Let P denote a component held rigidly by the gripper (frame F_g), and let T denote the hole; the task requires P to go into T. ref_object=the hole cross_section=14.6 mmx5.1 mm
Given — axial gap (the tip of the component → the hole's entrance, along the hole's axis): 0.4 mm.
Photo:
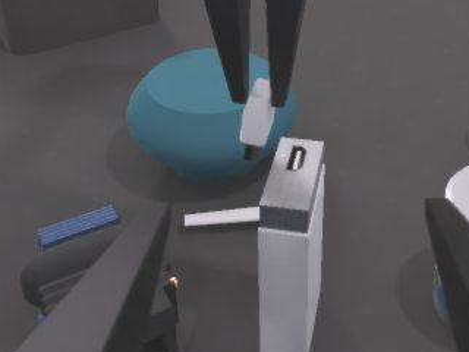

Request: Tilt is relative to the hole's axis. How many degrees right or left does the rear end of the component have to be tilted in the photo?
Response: 8° left.
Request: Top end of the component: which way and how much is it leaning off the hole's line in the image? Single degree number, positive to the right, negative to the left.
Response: 8°
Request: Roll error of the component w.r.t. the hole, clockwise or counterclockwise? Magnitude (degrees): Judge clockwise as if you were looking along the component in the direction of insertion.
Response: 0 degrees
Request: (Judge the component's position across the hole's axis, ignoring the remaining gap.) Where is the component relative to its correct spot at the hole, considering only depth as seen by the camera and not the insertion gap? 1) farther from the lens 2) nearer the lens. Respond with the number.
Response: 1
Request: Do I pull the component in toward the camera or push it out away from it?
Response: Pull it in toward the camera, 5 mm.
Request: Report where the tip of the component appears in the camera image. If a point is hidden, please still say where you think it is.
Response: (253, 150)
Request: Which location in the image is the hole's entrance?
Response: (297, 158)
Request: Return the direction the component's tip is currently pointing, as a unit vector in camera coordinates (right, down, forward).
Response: [-0.14, 0.88, 0.45]
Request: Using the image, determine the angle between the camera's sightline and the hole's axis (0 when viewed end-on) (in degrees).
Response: 53 degrees
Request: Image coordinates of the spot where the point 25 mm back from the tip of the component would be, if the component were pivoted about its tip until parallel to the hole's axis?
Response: (252, 94)
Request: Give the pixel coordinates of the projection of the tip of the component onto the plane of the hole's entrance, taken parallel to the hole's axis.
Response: (253, 151)
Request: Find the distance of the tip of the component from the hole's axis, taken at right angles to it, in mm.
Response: 17 mm
